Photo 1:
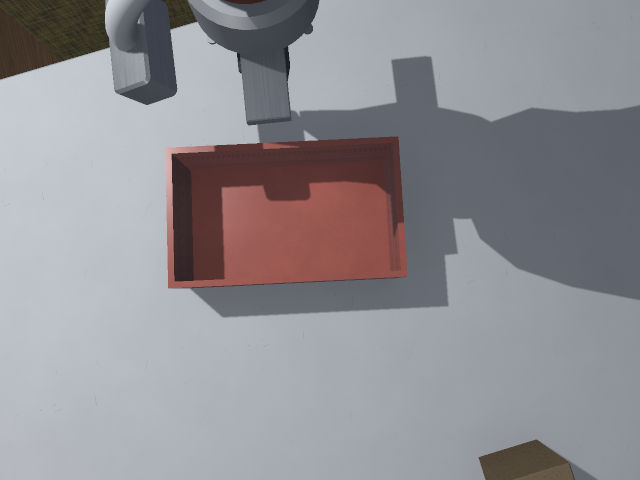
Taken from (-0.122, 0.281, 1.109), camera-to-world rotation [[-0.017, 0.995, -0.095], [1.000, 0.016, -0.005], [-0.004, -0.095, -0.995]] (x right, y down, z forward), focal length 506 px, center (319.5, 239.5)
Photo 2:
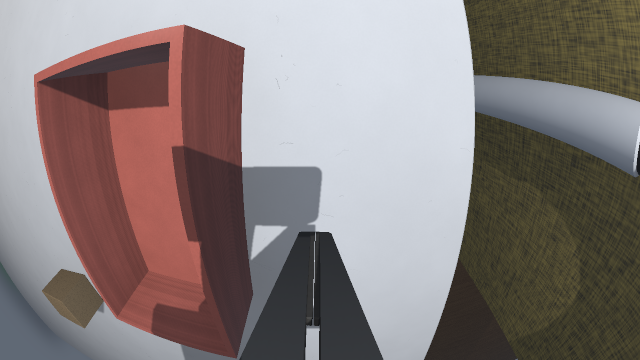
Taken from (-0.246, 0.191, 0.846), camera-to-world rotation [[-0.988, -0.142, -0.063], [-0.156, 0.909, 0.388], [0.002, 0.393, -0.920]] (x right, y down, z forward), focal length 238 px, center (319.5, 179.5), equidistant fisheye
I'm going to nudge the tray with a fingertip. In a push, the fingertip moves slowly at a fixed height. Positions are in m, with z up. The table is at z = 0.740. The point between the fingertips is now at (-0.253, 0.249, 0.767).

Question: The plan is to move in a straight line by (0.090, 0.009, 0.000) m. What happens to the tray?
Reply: It slides along with almost no turn.

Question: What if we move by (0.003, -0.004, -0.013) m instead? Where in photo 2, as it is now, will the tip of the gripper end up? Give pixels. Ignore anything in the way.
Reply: (310, 208)

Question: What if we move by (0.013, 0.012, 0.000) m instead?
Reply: (281, 252)

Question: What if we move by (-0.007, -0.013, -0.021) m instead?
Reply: (334, 188)

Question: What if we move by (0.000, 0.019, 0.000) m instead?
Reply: (309, 267)

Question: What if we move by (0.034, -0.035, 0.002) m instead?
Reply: (233, 141)

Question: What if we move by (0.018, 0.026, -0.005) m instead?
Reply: (270, 265)
